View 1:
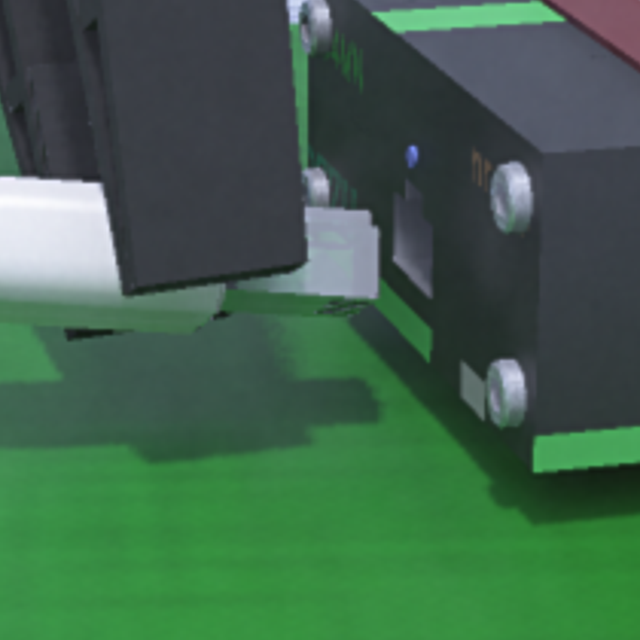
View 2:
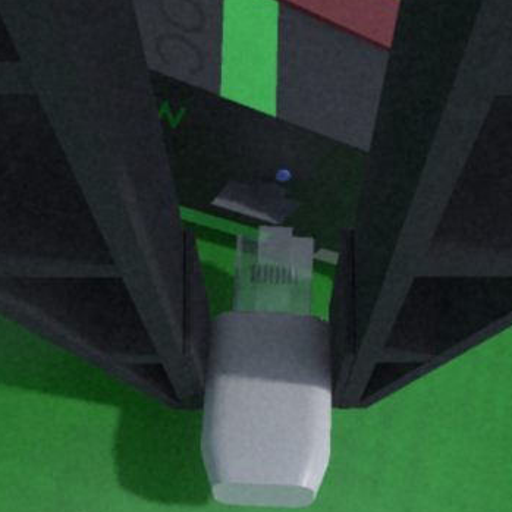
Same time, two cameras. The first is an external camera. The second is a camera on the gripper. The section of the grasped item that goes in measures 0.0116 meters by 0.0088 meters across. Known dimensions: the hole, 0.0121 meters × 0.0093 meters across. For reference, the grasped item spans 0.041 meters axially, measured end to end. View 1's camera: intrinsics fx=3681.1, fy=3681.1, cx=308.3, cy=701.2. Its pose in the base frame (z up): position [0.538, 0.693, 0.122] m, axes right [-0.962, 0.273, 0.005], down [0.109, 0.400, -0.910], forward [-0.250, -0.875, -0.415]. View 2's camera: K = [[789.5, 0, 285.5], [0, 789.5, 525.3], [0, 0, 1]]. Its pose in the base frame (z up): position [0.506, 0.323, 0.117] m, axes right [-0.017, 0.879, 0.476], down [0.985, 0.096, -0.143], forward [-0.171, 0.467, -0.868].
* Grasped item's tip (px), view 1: (365, 274)
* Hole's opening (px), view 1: (412, 244)
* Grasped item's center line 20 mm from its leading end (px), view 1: (156, 261)
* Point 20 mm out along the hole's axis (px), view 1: (209, 260)
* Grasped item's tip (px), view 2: (275, 249)
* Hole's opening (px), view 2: (256, 203)
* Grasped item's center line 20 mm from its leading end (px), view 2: (270, 361)
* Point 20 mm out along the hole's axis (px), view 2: (253, 325)
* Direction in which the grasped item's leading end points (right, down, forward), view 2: [0.04, -0.95, 0.31]
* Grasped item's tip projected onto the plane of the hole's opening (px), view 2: (276, 214)
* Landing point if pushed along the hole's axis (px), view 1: (425, 269)
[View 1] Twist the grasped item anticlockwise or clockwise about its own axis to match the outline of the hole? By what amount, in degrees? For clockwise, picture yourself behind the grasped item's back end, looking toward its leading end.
Clockwise, 27°
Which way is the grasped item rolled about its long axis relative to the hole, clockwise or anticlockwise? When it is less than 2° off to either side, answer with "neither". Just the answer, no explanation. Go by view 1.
Anticlockwise
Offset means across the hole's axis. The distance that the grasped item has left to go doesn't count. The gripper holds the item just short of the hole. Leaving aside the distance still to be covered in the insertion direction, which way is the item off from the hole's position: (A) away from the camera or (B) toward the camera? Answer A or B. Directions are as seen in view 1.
B
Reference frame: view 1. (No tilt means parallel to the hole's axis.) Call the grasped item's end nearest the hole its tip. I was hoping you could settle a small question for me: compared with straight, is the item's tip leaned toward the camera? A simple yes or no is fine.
Yes
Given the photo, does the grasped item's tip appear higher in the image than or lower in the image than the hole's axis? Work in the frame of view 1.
Lower
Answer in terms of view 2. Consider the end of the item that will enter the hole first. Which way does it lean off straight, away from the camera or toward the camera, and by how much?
Away from the camera, 8°
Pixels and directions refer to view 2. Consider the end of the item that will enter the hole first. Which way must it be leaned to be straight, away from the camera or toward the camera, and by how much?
Toward the camera, 8°
